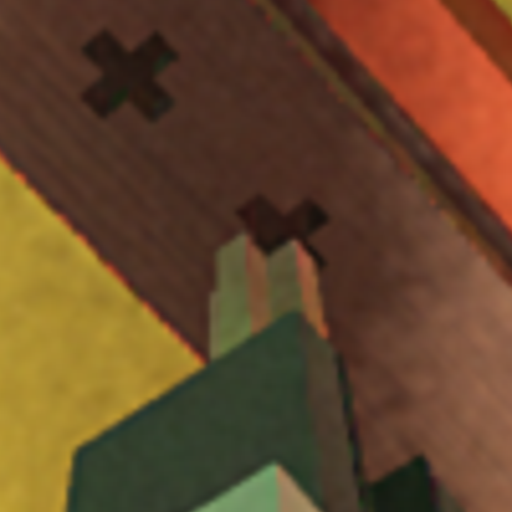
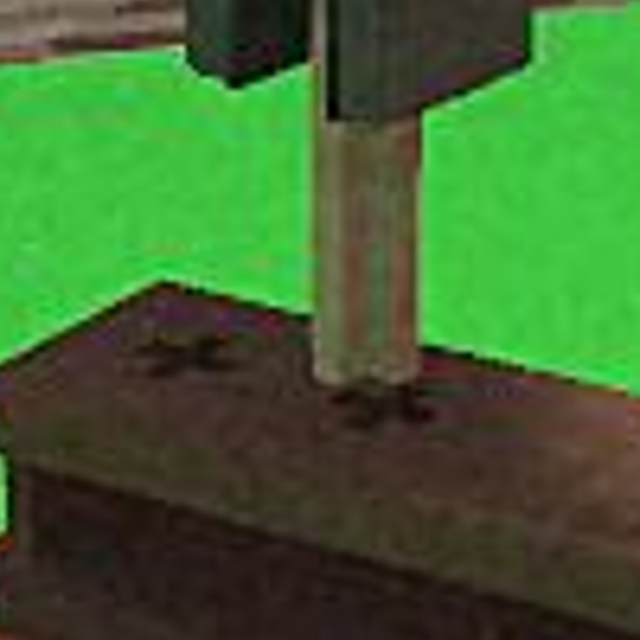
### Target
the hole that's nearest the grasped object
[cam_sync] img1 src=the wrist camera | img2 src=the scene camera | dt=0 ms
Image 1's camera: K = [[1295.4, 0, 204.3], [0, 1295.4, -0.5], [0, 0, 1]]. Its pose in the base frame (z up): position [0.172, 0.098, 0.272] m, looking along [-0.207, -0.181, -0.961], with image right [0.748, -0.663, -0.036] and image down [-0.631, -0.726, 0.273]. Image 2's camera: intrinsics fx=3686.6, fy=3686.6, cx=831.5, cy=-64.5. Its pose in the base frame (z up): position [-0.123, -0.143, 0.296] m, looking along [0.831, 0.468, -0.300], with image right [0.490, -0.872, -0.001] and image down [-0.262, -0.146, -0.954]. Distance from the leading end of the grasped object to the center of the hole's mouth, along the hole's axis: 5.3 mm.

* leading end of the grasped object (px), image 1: (261, 277)
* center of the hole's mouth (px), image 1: (281, 238)
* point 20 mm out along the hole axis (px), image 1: (285, 339)
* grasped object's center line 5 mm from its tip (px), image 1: (263, 303)
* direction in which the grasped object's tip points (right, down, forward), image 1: [0.00, -0.31, 0.95]
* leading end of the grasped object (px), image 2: (364, 365)
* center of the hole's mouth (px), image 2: (384, 407)
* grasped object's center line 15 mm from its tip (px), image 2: (365, 218)
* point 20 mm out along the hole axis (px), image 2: (376, 209)
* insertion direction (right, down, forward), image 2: [0.00, 0.95, 0.30]
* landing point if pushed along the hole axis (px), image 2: (366, 417)
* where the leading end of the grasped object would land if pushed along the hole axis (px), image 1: (261, 253)
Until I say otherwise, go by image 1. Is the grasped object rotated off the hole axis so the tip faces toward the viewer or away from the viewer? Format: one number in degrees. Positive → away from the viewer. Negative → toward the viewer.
-2
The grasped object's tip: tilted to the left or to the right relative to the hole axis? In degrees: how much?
2° left
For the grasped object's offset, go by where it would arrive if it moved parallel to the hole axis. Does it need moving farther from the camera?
No.
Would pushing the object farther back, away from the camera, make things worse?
Yes
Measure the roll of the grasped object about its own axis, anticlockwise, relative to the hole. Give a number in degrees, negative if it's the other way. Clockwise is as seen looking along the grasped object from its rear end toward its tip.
-5
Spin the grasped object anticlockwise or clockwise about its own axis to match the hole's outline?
anticlockwise
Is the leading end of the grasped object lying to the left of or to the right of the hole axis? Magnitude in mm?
2 mm left
